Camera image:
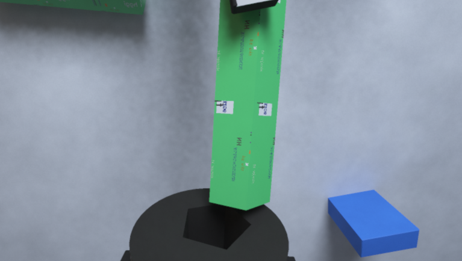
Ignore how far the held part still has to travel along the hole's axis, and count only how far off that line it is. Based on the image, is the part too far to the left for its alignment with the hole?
No
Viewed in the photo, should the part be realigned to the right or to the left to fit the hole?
Left
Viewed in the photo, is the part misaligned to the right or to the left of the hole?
Right
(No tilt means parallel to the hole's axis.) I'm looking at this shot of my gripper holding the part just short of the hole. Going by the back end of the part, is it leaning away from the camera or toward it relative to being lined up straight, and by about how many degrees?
Away from the camera, 17°
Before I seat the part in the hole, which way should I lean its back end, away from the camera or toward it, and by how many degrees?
Toward the camera, by 17 degrees.
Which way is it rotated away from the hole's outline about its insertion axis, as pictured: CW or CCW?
CW
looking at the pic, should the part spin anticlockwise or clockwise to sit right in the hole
anticlockwise
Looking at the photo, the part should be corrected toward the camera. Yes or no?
Yes
